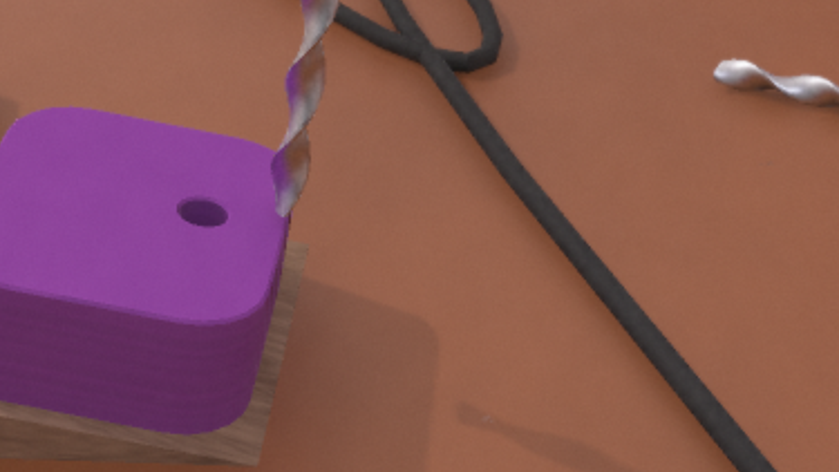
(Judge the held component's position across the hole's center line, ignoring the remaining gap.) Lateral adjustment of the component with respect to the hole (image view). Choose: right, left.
Left
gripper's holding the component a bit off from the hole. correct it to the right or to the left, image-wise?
to the left
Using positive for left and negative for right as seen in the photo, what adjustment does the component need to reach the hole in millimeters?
+9.3 mm
